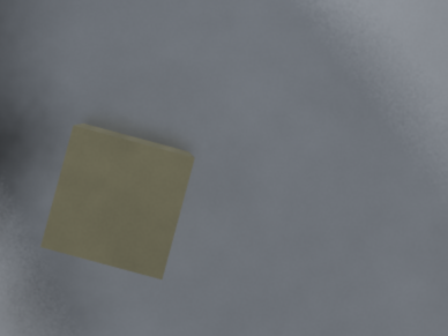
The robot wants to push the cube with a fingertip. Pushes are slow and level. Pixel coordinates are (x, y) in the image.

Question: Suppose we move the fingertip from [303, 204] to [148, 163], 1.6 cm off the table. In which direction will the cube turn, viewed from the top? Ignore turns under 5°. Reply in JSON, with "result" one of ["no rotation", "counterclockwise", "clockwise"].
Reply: {"result": "counterclockwise"}
